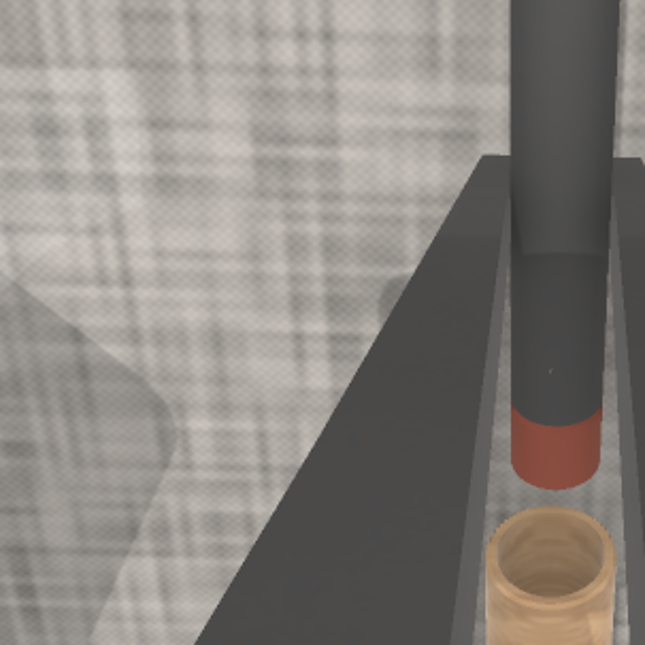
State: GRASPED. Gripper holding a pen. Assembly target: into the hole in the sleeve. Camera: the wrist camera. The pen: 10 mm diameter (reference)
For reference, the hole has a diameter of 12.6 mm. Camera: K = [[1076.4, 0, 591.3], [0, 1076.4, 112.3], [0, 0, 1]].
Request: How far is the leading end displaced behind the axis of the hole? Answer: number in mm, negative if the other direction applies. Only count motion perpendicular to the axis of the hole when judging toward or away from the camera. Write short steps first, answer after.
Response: Leading end at (555, 464), hole at (551, 552)
Gap along the axis ≈ 12.2 mm
Pushed straight in, it lands at (553, 544)
Its miss has a component of 7.6 px away from the viewer
Scale that way ≈ 6.76 px/mm
Offset = 7.6 / 6.76 = 1.1 mm
Answer: 1.1

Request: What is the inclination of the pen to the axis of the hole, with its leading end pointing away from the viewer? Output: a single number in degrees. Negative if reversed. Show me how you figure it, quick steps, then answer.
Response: Leading end at (555, 464)
50 mm back along its center line: (564, 46)
If it were straight, that would be at (564, 47)
The difference has a component of 0.2 px away from the viewer
At about 3.92 px/mm, that's 0.2 / 3.92 = 0.1 mm
Its rear end leans asin(0.1 / 50) = 0° that way
Answer: 0
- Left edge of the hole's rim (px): (496, 551)
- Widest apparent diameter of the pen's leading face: 71 px
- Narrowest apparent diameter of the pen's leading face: 51 px
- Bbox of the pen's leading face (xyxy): [519, 439, 590, 490]
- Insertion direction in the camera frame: [-0.03, 0.91, 0.42]
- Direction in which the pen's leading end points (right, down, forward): [-0.03, 0.91, 0.42]
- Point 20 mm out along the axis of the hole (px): (553, 415)
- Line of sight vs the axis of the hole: 43°
